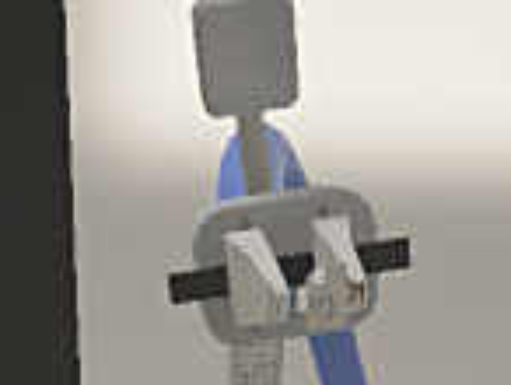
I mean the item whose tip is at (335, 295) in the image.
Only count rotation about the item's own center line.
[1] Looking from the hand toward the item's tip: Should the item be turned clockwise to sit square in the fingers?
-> yes
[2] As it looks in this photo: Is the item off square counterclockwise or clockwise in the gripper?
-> clockwise
